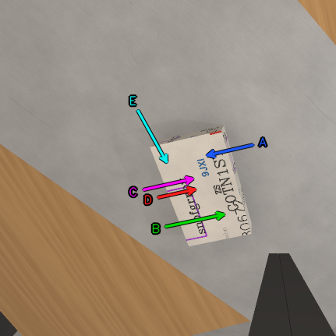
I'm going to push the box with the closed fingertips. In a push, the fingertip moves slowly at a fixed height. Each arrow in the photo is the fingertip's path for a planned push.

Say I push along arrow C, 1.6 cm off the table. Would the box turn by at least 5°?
Yes.
